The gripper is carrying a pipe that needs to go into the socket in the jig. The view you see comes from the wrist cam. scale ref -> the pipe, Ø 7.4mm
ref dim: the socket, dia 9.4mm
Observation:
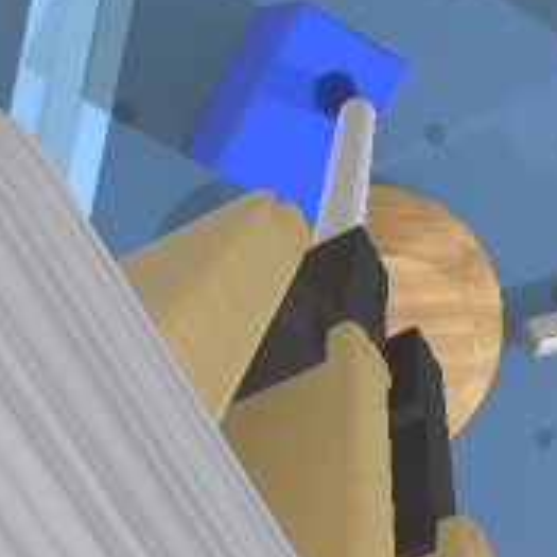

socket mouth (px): [337, 93]
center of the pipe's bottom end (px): [357, 115]
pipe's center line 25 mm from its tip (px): [351, 148]
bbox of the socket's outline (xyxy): [316, 71, 358, 115]
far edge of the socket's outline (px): [358, 96]
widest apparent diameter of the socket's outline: 45 px
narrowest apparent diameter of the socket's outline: 43 px
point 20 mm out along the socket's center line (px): [364, 96]
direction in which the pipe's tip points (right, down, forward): [0.12, -0.37, 0.92]
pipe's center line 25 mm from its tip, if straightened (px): [394, 121]
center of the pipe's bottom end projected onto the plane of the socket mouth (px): [350, 114]

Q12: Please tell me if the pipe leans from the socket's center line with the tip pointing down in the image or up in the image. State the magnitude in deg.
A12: 14.1° up

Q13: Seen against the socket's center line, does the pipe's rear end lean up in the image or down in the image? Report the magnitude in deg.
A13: 14.1° down

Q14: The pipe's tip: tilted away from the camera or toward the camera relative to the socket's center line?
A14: away

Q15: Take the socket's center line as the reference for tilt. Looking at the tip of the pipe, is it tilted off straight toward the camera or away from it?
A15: Away

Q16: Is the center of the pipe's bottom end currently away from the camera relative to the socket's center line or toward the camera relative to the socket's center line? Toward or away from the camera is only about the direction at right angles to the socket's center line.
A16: away

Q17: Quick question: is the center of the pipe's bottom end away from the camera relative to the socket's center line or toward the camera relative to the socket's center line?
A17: away
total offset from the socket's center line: 5.2 mm
